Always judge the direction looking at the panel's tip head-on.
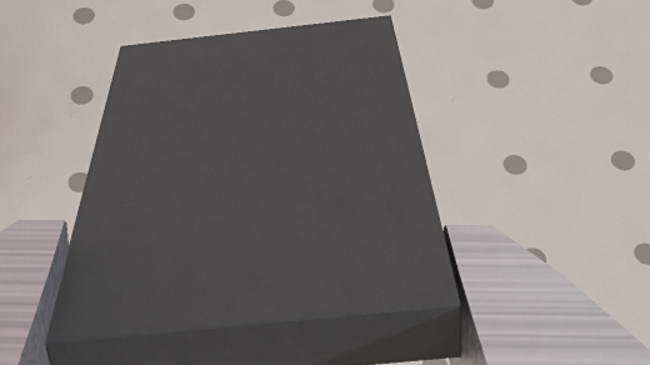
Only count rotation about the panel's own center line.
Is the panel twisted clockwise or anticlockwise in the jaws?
clockwise

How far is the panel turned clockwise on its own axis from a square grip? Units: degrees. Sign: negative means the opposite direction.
+7.4
